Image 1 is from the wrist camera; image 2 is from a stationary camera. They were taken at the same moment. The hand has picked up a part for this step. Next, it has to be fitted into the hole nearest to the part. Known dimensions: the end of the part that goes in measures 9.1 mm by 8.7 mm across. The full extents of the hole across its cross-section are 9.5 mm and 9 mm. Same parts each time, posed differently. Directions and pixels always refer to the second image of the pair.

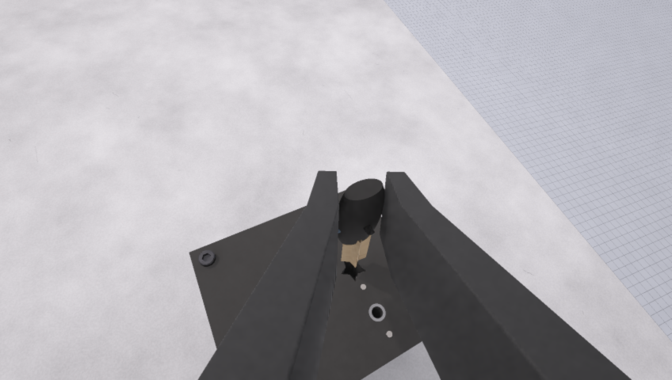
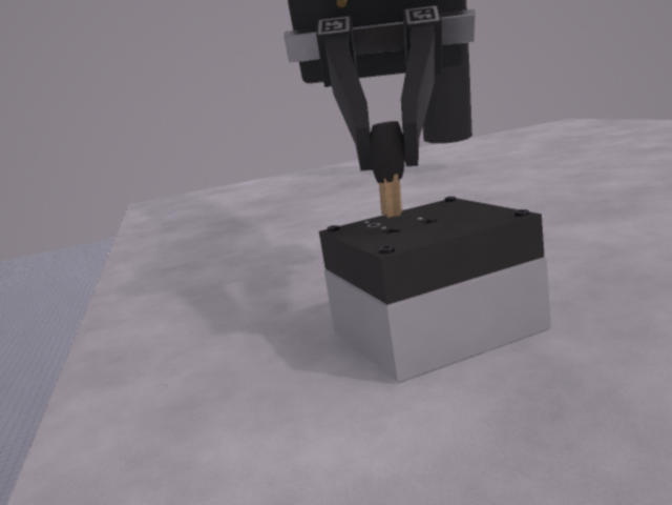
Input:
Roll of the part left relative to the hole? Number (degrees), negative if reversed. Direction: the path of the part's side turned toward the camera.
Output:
0

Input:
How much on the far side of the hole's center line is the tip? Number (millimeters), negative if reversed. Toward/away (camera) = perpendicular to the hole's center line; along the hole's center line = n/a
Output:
-2.0

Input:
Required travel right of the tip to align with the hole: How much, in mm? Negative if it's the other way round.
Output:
-1.1

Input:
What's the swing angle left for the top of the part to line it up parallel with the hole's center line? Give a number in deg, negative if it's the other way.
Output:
+3

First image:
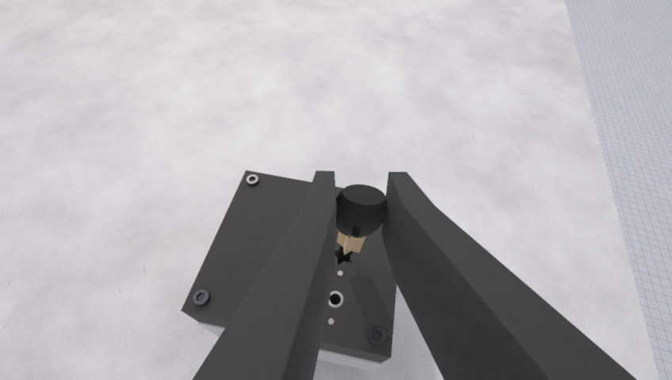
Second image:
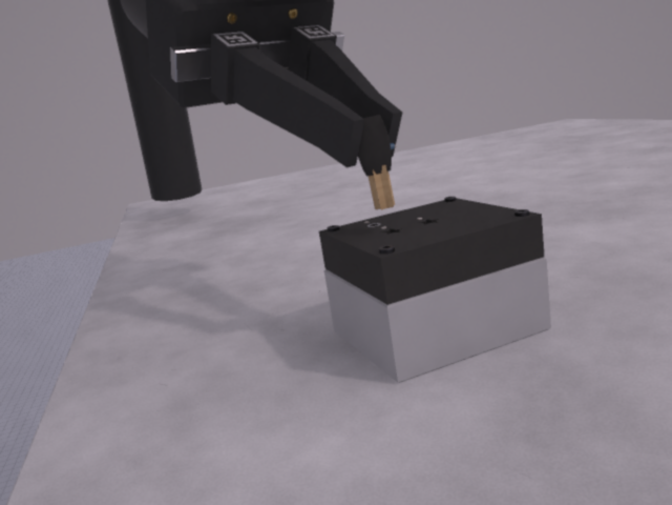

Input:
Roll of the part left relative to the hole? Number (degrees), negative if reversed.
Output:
-3

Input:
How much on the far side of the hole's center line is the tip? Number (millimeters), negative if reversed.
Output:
-0.6

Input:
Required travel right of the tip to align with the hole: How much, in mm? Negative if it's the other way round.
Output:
+1.4

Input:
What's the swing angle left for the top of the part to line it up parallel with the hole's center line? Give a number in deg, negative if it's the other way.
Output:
-4

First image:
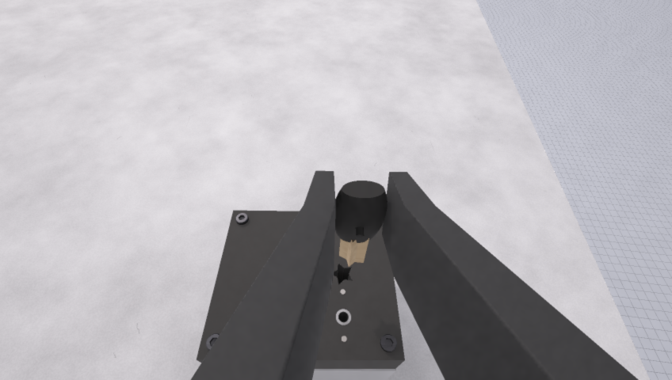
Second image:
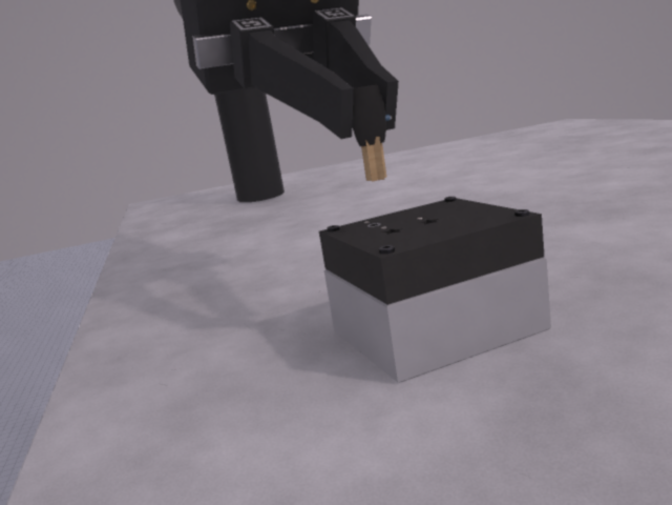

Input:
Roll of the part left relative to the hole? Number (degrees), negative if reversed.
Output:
0

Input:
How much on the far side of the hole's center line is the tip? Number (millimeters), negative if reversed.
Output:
+1.8

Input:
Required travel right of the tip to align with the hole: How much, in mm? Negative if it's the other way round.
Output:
+3.4

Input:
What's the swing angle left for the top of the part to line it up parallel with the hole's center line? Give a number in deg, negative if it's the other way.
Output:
0

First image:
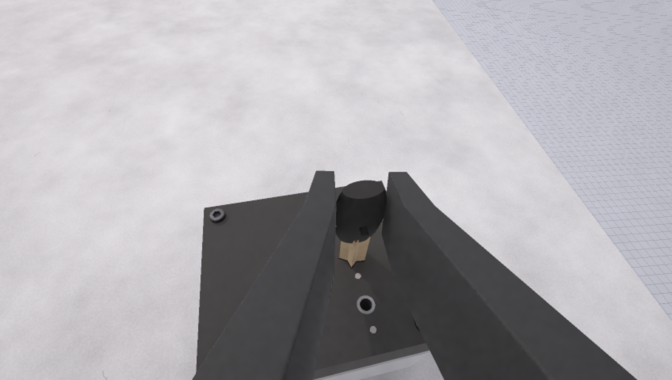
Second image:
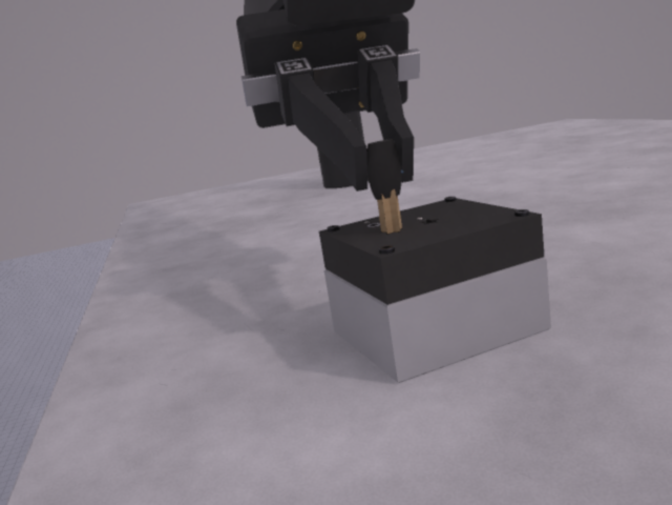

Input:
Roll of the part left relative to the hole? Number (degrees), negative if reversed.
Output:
0

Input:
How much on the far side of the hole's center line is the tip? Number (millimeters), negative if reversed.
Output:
0.0

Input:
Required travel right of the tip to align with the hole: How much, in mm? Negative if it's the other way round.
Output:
-0.1

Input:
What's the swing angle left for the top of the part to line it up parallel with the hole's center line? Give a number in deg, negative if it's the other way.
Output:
0

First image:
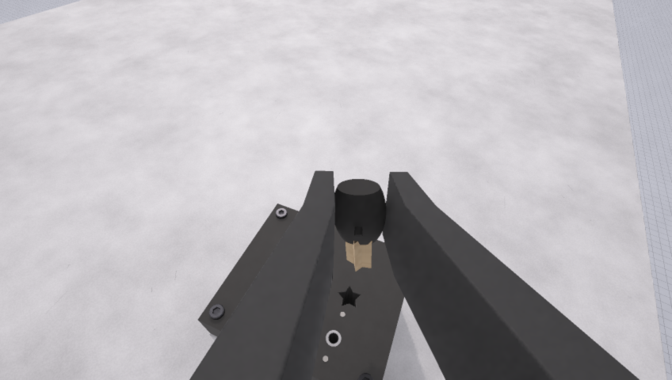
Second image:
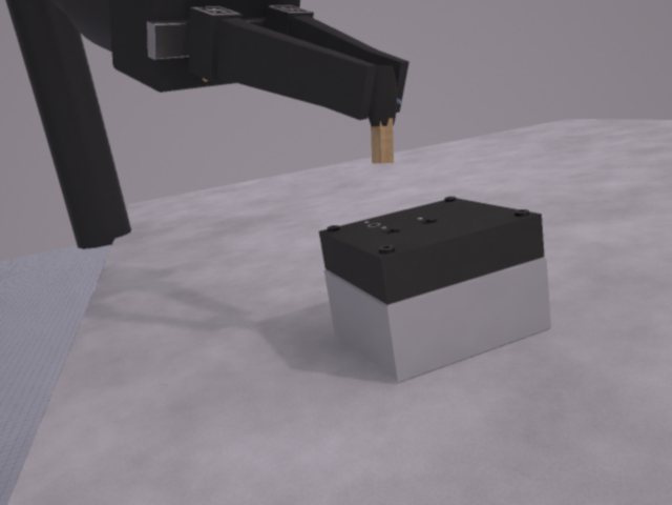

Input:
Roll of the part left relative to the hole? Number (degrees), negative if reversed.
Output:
-17

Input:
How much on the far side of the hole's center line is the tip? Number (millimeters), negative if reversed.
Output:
-2.3

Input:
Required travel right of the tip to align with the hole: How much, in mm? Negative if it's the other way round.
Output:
-0.2

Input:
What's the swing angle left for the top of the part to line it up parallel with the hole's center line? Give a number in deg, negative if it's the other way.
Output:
+6

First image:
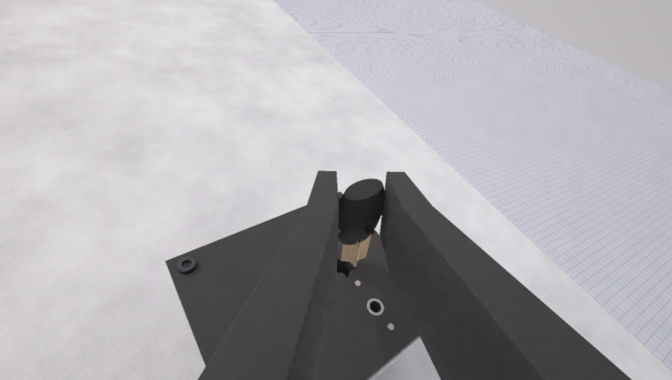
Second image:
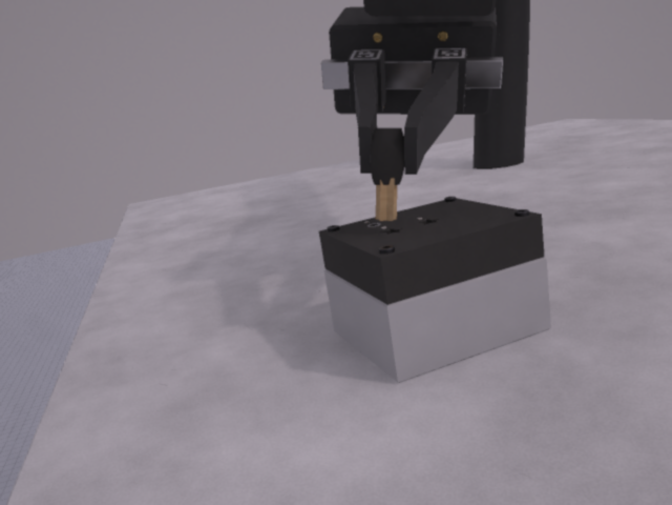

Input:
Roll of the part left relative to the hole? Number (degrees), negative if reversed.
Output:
+7

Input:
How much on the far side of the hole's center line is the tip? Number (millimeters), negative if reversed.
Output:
-0.9

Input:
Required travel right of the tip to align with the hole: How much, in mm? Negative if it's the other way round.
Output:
+2.0

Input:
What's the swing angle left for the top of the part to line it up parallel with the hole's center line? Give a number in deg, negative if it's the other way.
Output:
+9
